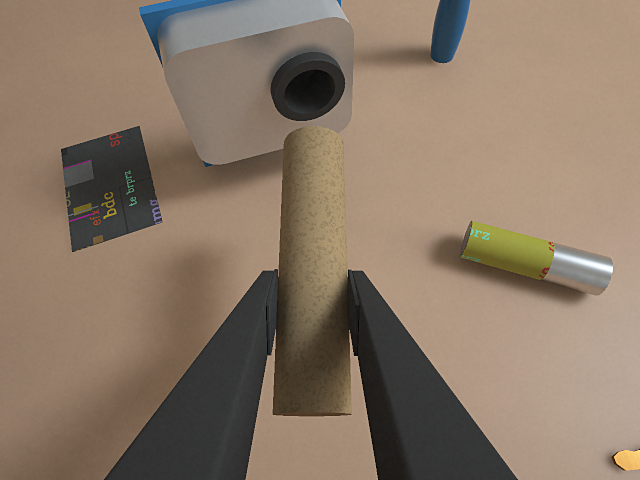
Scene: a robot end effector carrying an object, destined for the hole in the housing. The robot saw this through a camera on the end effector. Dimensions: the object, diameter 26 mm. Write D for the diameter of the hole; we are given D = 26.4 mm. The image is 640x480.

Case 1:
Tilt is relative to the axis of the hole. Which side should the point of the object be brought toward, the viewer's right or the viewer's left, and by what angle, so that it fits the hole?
The viewer's left, 18°
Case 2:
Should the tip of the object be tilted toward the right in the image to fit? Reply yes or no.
no
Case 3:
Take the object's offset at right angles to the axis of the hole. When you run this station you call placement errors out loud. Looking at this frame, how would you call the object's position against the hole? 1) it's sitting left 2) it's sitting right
1
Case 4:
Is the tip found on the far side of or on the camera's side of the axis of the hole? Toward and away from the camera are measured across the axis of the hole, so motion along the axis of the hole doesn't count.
camera's side
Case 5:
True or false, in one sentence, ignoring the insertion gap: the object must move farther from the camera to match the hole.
True, it must move farther from the camera.
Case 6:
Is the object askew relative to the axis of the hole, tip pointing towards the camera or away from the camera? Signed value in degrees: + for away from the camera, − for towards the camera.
-1
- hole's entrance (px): (309, 92)
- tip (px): (313, 145)
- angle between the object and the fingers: 48°
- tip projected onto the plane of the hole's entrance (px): (289, 86)
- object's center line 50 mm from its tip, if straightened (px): (352, 241)
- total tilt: 18°
